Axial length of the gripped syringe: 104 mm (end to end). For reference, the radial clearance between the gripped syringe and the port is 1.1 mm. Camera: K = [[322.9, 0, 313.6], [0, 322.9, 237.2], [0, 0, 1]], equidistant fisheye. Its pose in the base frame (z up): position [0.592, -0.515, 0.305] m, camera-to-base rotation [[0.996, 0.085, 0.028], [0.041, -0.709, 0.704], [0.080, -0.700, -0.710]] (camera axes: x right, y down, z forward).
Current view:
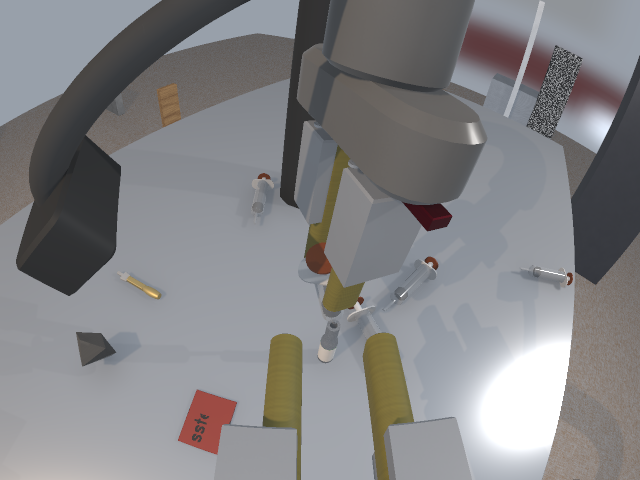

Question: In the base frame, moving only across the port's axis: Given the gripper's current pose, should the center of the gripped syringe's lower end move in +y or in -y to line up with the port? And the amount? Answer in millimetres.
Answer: 2.9 mm -y
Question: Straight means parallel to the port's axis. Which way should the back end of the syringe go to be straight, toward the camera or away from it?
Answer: Away from the camera, by 11°.
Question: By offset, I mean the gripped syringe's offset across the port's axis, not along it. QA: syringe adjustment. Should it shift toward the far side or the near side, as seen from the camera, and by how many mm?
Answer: Near side, 2.8 mm
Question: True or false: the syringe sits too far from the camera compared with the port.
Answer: True
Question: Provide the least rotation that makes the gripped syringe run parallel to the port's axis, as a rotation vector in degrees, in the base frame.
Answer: [-9, 11, 0]
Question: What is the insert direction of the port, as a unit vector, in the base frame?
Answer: [0.00, 0.00, -1.00]
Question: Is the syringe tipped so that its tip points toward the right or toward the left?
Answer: Its tip points toward the right.
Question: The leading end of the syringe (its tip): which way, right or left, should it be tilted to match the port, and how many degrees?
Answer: Left, 8°
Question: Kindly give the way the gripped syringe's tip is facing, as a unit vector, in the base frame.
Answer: [0.18, 0.16, -0.97]
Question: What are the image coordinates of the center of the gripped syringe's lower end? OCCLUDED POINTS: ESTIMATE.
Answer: [334, 322]
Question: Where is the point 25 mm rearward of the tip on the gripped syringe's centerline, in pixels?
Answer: [332, 310]
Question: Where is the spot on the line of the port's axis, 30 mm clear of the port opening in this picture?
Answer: [338, 306]
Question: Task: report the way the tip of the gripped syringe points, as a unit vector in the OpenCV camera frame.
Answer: [0.11, 0.58, 0.81]
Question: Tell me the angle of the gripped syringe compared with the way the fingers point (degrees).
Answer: 17
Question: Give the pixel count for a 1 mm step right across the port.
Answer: 1.2
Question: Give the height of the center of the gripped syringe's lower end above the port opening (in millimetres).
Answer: 0.6
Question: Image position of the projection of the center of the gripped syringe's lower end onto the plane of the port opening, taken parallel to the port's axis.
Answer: [334, 322]
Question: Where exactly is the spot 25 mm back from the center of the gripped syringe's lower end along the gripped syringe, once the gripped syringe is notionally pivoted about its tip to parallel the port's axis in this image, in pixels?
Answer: [338, 306]
